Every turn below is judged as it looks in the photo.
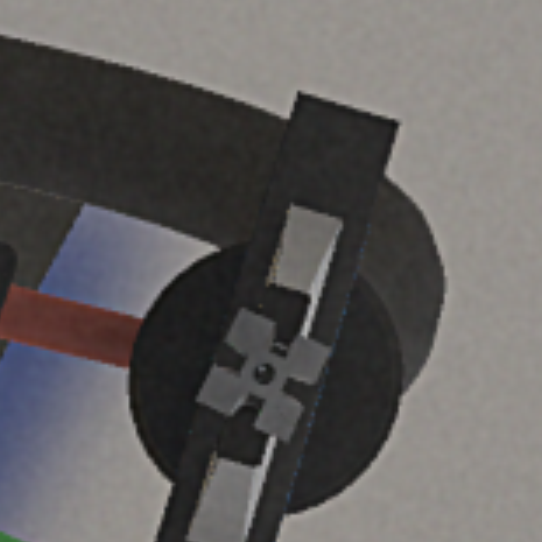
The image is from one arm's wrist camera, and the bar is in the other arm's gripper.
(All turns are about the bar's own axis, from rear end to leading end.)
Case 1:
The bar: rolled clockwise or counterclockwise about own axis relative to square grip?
Clockwise
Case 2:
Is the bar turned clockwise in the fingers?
Yes
